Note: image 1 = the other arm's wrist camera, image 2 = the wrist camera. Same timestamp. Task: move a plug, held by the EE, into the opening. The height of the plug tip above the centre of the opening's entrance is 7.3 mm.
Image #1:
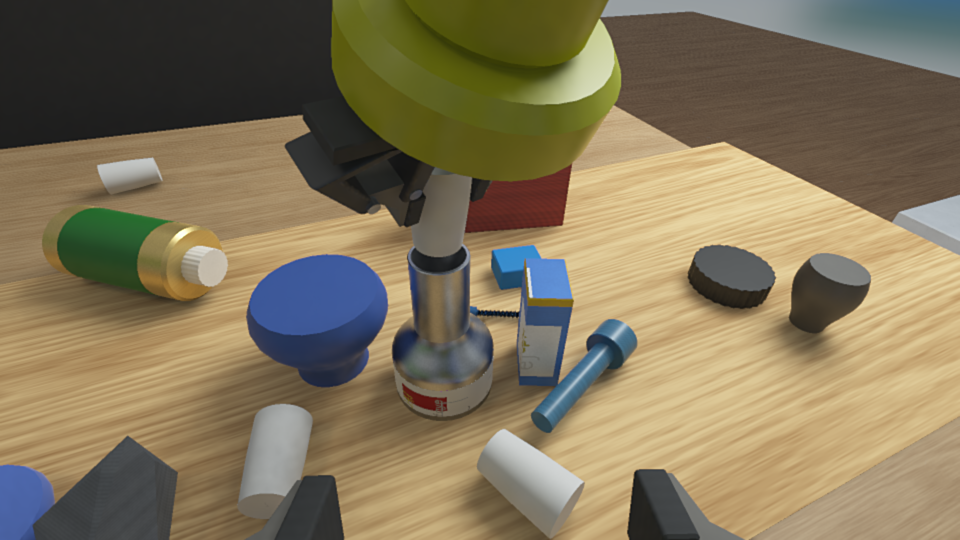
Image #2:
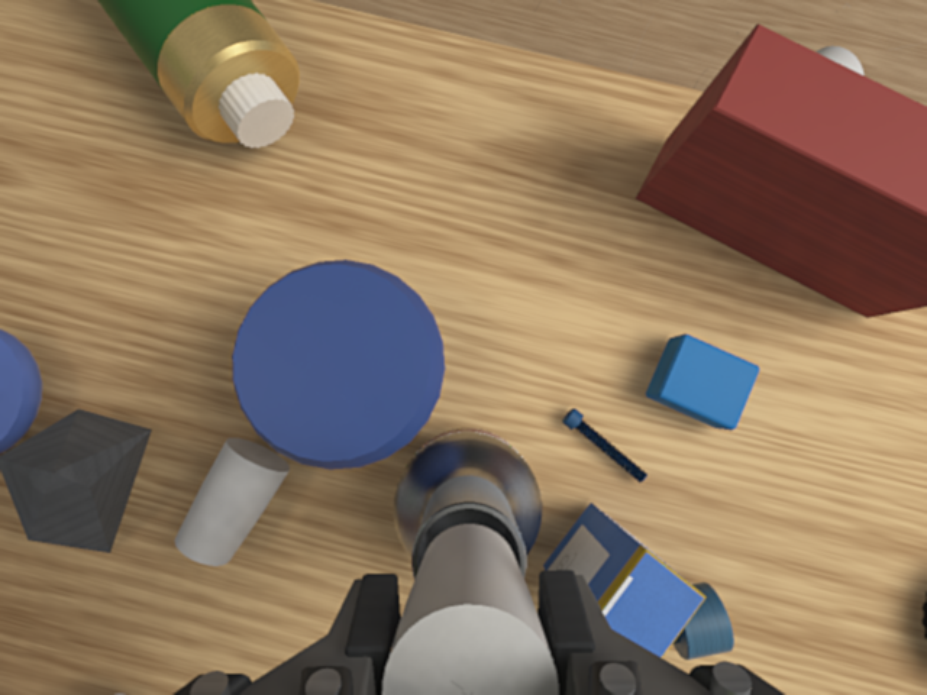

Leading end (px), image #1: (437, 240)
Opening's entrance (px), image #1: (438, 254)
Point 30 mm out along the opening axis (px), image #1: (435, 192)
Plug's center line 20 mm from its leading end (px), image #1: (438, 200)
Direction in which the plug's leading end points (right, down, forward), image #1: [-0.07, 0.73, 0.68]
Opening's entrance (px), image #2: (468, 561)
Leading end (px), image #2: (469, 571)
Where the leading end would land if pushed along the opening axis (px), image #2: (468, 560)
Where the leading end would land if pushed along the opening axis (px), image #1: (438, 254)

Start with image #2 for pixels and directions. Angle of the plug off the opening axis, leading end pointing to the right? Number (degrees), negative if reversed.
0.3

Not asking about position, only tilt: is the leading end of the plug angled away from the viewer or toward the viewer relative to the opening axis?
Toward

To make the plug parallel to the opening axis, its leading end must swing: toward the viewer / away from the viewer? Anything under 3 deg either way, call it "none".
Away

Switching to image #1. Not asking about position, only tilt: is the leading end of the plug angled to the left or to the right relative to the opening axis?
Left

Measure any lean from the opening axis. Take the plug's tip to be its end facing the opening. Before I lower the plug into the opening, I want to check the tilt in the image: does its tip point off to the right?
No
